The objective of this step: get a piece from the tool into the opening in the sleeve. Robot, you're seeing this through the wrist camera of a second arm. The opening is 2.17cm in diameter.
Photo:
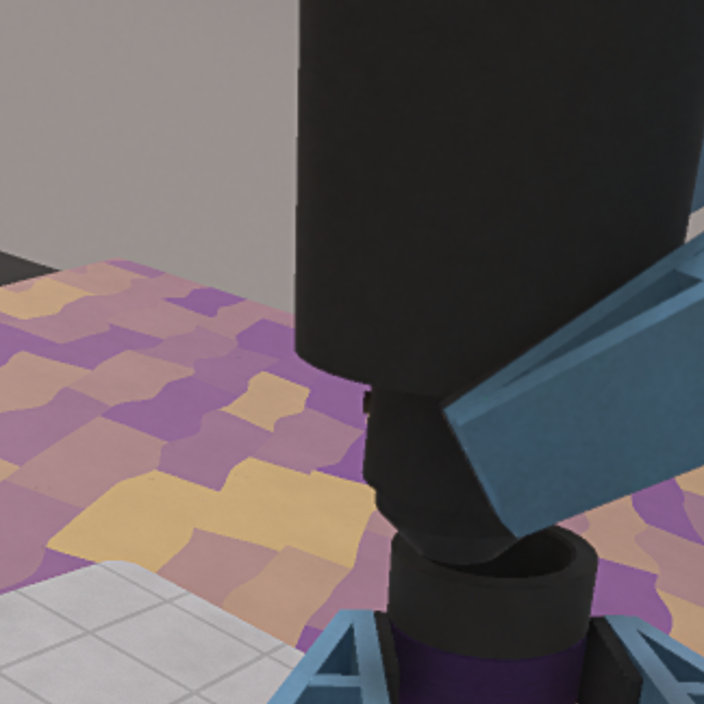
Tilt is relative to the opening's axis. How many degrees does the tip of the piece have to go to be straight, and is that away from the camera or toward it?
2°, toward the camera
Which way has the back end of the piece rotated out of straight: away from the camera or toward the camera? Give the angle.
Toward the camera, 2°
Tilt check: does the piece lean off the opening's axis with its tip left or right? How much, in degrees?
0°
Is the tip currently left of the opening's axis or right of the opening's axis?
Left
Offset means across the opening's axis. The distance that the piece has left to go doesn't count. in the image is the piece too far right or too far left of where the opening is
too far left
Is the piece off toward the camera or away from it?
toward
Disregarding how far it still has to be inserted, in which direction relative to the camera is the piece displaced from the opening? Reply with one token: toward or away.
toward
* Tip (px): (456,546)
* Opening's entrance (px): (493,545)
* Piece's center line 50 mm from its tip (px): (497,107)
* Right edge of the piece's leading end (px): (500,550)
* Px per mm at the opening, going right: 7.3
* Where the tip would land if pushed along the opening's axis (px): (453,582)
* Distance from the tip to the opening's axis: 15.1 mm
